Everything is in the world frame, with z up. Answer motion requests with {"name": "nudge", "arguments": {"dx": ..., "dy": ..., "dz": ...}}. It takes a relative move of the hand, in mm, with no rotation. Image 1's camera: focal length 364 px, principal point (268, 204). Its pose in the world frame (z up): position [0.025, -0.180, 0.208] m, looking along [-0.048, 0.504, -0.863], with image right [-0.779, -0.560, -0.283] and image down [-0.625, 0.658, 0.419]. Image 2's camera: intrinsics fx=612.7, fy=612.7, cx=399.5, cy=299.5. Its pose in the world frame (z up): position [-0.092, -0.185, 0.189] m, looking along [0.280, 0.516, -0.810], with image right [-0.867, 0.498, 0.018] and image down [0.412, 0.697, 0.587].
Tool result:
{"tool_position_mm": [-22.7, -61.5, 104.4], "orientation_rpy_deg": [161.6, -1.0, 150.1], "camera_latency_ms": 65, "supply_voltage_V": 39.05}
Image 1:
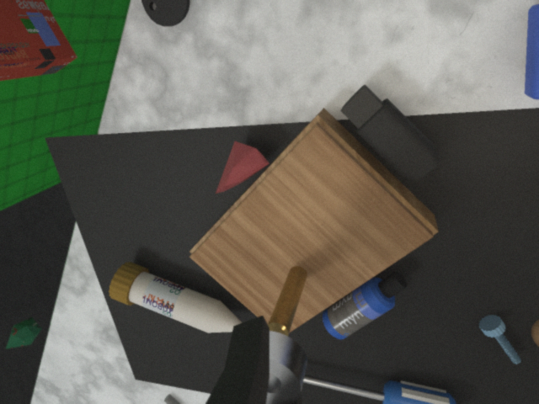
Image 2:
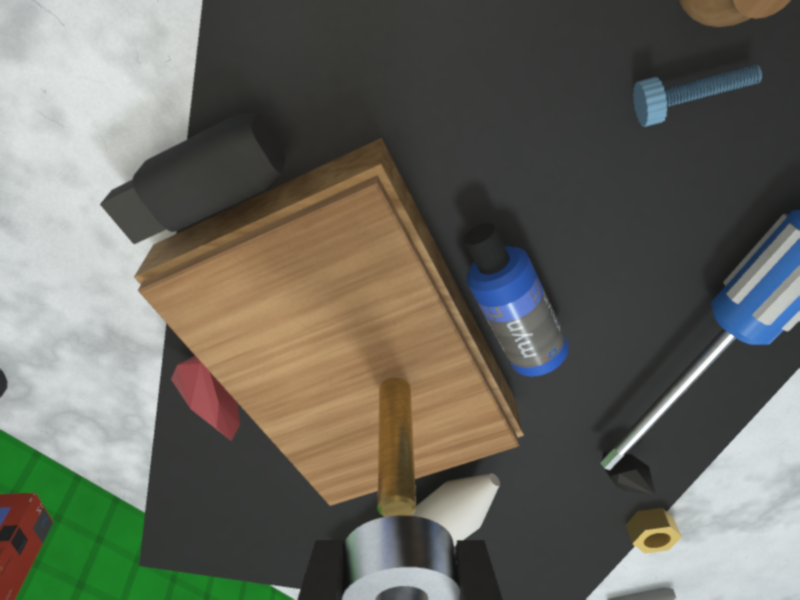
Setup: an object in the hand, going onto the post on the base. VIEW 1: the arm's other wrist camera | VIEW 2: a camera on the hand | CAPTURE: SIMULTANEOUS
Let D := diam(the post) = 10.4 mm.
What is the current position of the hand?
[-22.7, -61.5, 104.4]

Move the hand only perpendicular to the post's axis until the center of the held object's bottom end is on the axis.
{"name": "nudge", "arguments": {"dx": 1.6, "dy": 2.4, "dz": 0.0}}
